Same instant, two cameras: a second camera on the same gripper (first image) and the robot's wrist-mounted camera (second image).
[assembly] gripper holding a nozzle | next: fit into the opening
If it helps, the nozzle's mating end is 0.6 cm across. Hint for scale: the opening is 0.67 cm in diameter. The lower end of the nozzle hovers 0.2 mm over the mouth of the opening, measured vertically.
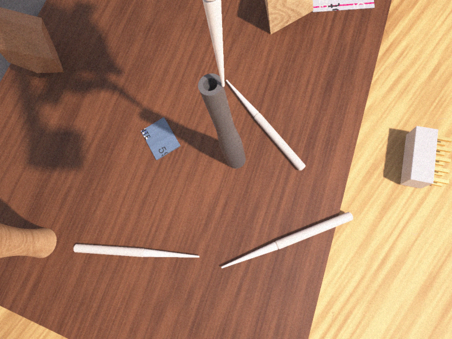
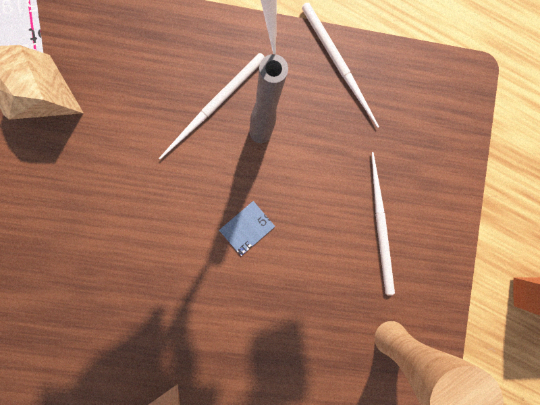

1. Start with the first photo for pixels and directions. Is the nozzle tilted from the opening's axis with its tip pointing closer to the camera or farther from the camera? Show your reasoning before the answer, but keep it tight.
If it were straight, the nozzle would be seen about 32° from end-on
It's seen about 39° from end-on
Its top leans 39 - 32 = 7° farther from the camera, so its tip points closer to the camera
=> Closer

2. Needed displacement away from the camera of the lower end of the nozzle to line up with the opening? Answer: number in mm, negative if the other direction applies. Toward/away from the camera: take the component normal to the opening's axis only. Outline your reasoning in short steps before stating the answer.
The first photo: tip at (223, 85), opening at (210, 84)
The second photo: tip at (274, 52), opening at (273, 68)
Let g be the gap along the axis, d the offset away from the first photo's camera, and s the offset to the right in the first photo
s ≈ 5.5 mm
In the first photo it looks -2.5 mm out along the axis: 0.55 g + 0.84 d - 0.03 s = -2.5
In the second photo it looks 5.8 mm out along the axis: 0.38 g - 0.56 d + 0.73 s = 5.8
Solving: g = 0.3 mm, d = -3.0 mm
=> 3.0

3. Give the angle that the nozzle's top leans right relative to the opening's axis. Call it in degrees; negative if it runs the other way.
5

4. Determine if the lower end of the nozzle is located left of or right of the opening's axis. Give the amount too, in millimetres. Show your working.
Tip at (223, 85), opening at (210, 84)
Gap along the axis ≈ 0.2 mm
Pushed straight in, it lands at (223, 86)
Its miss has a component of 12.1 px right
Scale that way ≈ 2.19 px/mm
Offset = 12.1 / 2.19 = 5.5 mm
=> 5.5 mm right
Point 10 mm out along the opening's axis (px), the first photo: (205, 71)
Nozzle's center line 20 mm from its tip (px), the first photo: (218, 52)
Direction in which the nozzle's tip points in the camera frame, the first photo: [0.08, 0.39, 0.92]
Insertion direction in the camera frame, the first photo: [0.14, 0.27, 0.95]
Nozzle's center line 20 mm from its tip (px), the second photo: (271, 24)
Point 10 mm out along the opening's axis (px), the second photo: (276, 57)
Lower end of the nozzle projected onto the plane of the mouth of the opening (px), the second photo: (274, 52)

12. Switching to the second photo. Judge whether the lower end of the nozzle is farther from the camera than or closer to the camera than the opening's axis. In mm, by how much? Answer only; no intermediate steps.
6.2 mm farther
